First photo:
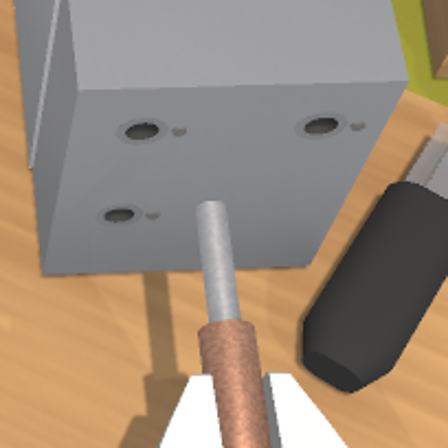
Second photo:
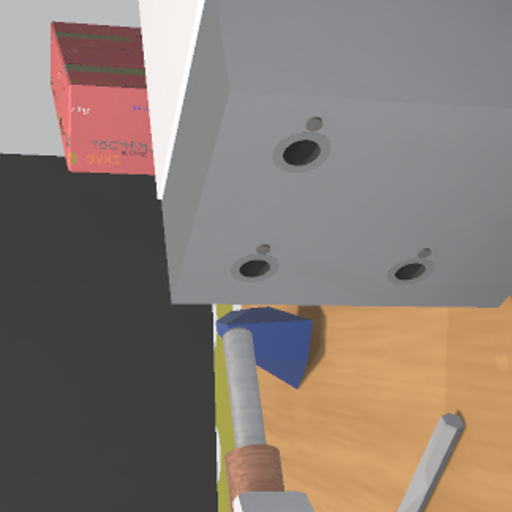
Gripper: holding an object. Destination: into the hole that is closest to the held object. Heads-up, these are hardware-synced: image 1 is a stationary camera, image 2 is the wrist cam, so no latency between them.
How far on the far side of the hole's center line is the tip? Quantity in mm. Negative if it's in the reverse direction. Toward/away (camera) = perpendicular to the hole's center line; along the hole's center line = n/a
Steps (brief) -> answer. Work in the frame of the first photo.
The first photo: tip at (209, 203), hole at (142, 131)
The second photo: tip at (236, 332), hole at (254, 268)
Let g be the gap along the axis, d the offset away from the first photo's camera, and s the offset to the right in the first photo
s ≈ 7.5 mm
In the first photo it looks 10.5 mm out along the axis: 0.87 g + 0.5 d - 0.01 s = 10.5
In the second photo it looks -3.6 mm across the axis (right is positive): 1.0 d + 0.09 s = -3.6
Solving: g = 14.6 mm, d = -4.3 mm
Answer: -4.3
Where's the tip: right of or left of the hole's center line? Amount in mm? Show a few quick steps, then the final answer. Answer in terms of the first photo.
Tip at (209, 203), hole at (142, 131)
Gap along the axis ≈ 14.7 mm
Pushed straight in, it lands at (195, 107)
Its miss has a component of 55.8 px right
Scale that way ≈ 7.45 px/mm
Offset = 55.8 / 7.45 = 7.5 mm
Answer: Right, 7.5 mm
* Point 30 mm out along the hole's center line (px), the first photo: (168, 331)
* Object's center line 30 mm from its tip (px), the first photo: (238, 421)
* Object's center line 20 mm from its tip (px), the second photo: (253, 469)
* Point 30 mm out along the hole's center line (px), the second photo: (280, 452)
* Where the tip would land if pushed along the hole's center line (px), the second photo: (225, 241)
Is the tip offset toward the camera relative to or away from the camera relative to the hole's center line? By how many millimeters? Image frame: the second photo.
Toward, 7.8 mm
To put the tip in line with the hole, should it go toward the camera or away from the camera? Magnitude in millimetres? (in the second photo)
Away, 7.8 mm
